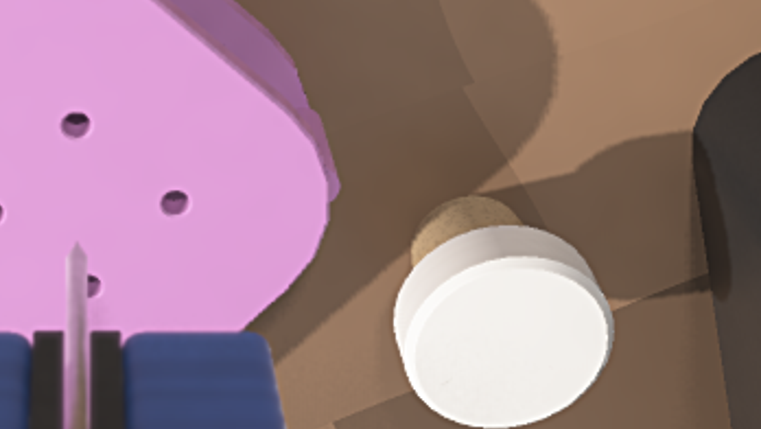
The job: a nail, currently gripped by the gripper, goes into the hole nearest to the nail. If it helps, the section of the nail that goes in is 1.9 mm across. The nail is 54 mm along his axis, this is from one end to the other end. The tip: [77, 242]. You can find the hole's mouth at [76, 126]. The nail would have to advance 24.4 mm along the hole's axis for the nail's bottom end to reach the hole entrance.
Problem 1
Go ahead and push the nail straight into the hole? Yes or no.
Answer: Yes. It's lined up and straight, so push it straight in.
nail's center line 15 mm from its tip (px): [77, 334]
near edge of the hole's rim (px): [76, 113]
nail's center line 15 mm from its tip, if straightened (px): [77, 334]
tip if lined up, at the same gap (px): [76, 244]
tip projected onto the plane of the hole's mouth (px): [77, 124]
